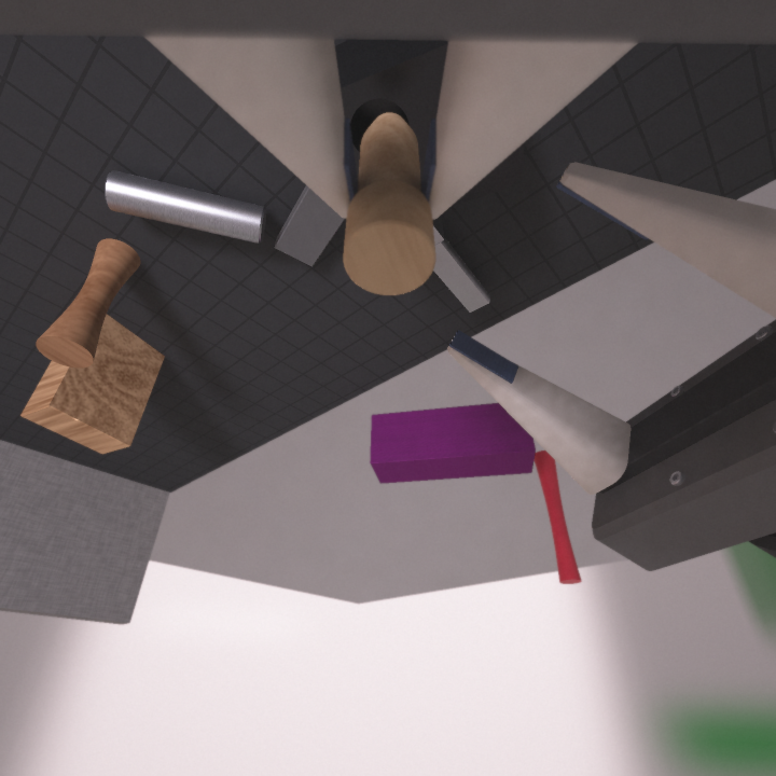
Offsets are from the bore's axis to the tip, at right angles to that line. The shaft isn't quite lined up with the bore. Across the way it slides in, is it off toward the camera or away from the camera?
toward
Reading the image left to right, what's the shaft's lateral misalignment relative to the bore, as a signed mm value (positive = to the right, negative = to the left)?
+3.1 mm
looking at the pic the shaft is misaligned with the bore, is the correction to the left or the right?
to the left
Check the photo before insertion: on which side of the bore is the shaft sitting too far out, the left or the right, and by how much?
The right, 3.1 mm
